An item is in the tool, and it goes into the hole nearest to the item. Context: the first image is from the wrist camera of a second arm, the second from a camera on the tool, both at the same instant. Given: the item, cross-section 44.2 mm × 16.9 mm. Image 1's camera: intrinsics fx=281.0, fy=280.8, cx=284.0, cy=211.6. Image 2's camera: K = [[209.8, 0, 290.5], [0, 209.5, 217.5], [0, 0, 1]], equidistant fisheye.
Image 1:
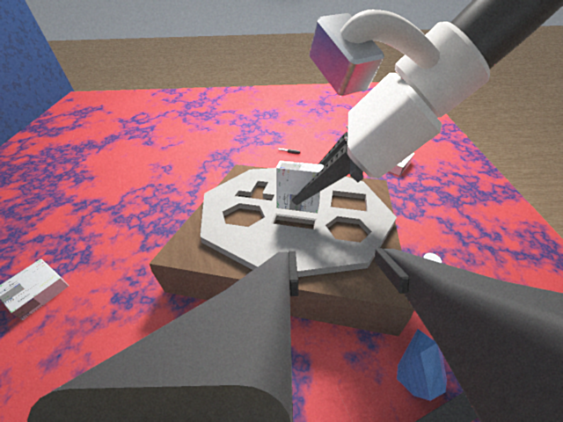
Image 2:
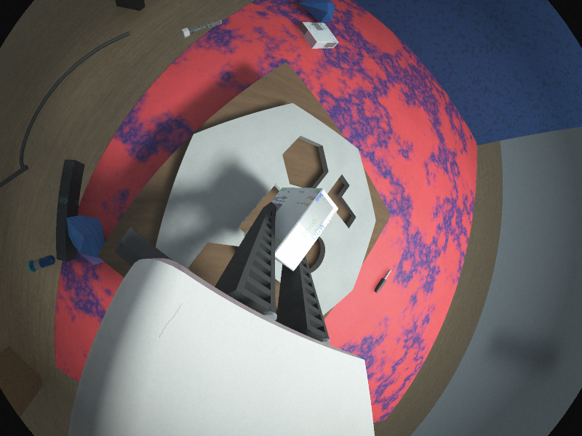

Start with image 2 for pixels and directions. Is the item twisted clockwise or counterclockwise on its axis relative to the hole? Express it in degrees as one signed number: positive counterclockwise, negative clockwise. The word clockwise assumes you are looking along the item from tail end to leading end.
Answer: 0

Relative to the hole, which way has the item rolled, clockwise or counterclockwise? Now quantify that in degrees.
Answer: 0 deg
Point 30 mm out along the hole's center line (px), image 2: (282,218)
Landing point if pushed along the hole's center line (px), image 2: (259,214)
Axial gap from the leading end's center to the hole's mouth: 20.9 mm

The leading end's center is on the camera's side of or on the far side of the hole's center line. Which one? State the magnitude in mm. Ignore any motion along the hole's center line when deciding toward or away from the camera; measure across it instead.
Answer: 4.2 mm to the camera's side

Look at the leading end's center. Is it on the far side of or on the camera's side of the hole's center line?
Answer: Camera's side
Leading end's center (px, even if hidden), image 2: (270,218)

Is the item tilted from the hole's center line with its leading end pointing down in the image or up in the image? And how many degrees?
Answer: 0 deg
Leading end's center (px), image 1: (297,207)
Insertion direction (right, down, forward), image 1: [-0.02, 0.84, 0.55]
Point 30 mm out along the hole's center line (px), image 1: (295,197)
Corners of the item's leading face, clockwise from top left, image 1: (279,201), (318,205), (317,213), (276,208)
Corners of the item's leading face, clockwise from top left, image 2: (282,188), (295,202), (259,247), (244,235)
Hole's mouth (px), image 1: (294,221)
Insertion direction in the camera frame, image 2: [-0.51, -0.13, 0.85]
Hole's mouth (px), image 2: (265,213)
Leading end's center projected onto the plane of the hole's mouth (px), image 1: (297,223)
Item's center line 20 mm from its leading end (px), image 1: (298,190)
